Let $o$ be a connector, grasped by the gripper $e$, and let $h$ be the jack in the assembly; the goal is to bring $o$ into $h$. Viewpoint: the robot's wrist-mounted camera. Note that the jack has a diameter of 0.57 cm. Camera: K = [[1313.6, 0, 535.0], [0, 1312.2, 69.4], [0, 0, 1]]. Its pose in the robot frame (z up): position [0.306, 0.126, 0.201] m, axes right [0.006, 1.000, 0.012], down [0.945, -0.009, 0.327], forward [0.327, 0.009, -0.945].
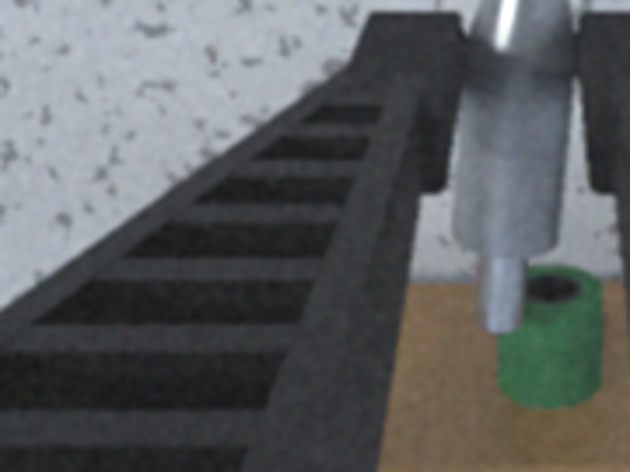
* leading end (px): (496, 325)
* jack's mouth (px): (550, 288)
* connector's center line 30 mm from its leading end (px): (520, 64)
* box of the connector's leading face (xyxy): [479, 316, 514, 334]
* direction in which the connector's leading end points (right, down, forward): [-0.09, 0.94, 0.32]
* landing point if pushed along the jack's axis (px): (496, 328)
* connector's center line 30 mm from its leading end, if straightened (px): (494, 64)

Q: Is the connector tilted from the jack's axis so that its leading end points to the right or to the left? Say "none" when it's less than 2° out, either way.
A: left

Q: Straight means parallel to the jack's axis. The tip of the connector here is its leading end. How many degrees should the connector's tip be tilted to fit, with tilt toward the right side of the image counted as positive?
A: 5°

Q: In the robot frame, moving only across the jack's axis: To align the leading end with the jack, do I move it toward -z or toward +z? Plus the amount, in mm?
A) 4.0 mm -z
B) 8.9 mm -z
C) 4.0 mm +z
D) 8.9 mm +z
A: B

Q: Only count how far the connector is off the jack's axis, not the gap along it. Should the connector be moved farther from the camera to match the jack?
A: Yes

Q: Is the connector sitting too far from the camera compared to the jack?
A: No

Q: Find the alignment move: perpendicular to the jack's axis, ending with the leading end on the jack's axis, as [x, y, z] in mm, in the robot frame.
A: [0.0, 6.0, -8.9]

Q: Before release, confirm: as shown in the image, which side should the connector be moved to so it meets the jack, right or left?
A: Right

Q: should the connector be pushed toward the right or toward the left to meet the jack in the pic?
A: toward the right

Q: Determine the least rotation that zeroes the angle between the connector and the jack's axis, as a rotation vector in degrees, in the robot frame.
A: [0, 0, 5]
